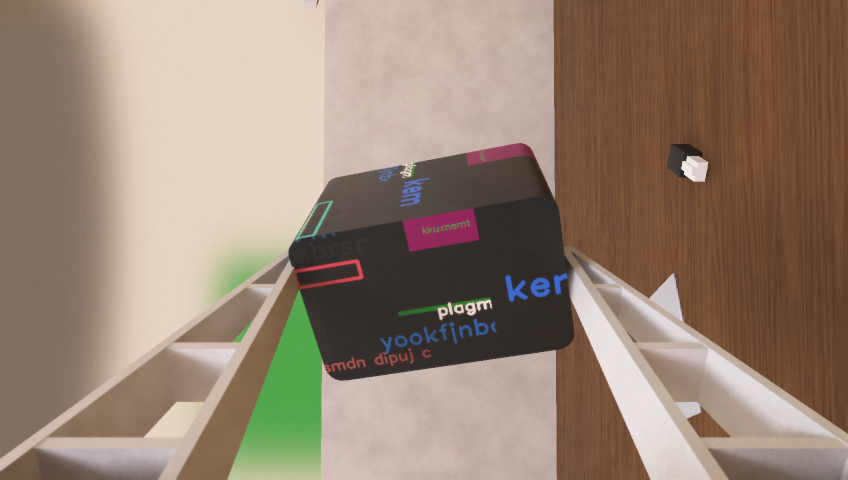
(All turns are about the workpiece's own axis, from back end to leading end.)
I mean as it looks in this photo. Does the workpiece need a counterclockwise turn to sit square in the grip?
No

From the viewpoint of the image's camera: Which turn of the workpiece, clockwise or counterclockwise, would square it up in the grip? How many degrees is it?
12° clockwise

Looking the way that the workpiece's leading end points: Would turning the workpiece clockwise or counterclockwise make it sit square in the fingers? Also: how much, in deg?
12° clockwise

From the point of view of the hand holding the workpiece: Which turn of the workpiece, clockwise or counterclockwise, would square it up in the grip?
Clockwise

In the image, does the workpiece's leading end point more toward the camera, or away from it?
Away
